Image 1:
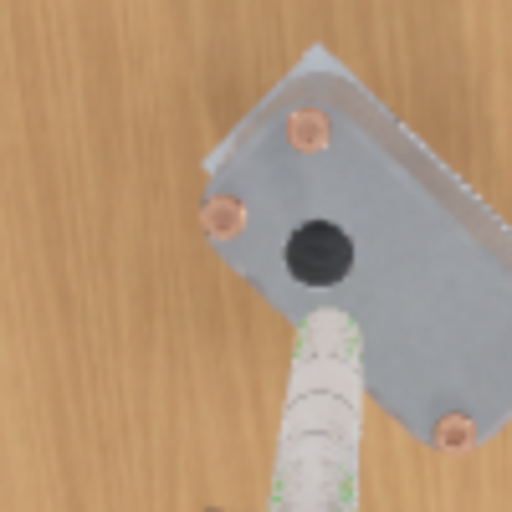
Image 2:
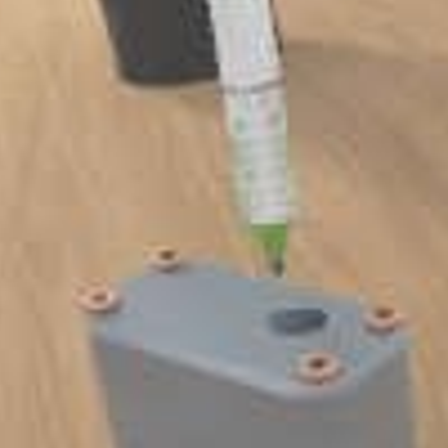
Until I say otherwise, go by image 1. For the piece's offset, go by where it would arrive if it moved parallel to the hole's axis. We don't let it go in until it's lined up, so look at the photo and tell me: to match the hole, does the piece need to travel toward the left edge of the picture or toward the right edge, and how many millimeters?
Toward the left edge, 2 mm
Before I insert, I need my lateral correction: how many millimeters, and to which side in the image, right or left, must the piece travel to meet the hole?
2 mm, left
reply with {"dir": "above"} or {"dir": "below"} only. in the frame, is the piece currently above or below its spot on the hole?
{"dir": "below"}
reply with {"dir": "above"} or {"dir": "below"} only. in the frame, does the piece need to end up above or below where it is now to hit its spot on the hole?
{"dir": "above"}
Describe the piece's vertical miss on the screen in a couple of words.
Too far down
